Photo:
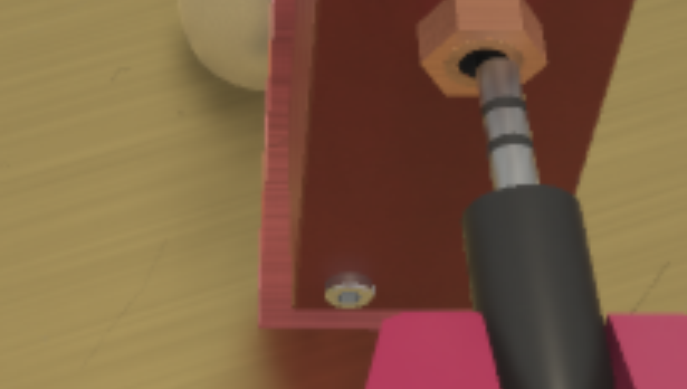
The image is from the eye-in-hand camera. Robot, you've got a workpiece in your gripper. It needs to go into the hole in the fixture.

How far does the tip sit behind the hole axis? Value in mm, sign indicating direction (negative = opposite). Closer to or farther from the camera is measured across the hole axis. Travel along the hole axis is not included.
0.2
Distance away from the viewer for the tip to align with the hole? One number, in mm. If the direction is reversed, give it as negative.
-0.2
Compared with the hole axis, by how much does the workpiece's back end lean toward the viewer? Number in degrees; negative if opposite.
-0.6
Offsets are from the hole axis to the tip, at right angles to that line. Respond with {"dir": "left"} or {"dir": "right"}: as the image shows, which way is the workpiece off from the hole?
{"dir": "right"}
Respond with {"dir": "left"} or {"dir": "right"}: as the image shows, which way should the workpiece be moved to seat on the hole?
{"dir": "left"}
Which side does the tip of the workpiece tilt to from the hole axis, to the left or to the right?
Left
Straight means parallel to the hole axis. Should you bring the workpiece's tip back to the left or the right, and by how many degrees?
The right, 1.6°
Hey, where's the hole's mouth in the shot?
(483, 63)
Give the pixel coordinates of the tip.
(496, 65)
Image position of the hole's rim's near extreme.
(481, 48)
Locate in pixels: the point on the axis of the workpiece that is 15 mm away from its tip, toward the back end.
(523, 228)
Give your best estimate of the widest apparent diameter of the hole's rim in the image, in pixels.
52
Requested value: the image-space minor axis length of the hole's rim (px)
30
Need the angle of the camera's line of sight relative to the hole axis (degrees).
53.7
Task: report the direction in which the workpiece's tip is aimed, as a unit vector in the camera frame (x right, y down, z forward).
[-0.03, -0.76, 0.65]
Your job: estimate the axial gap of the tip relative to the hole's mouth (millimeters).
0.2
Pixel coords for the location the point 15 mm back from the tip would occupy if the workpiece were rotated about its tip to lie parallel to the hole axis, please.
(517, 227)
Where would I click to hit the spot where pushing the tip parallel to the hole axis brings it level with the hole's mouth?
(496, 63)
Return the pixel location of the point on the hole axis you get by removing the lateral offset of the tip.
(484, 65)
